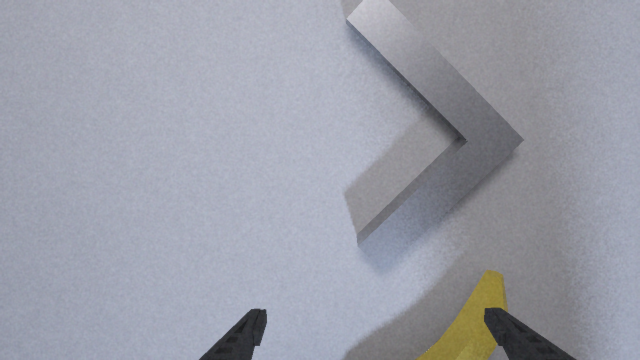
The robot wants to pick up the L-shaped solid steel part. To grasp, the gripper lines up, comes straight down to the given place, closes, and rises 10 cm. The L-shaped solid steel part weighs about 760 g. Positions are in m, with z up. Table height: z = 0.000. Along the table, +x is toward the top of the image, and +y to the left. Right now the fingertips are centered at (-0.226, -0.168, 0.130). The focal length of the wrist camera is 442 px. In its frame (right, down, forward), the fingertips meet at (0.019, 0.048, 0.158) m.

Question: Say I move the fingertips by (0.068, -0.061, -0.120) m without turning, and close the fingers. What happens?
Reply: It swings in the fingers, since they grip too far from its center of mass.
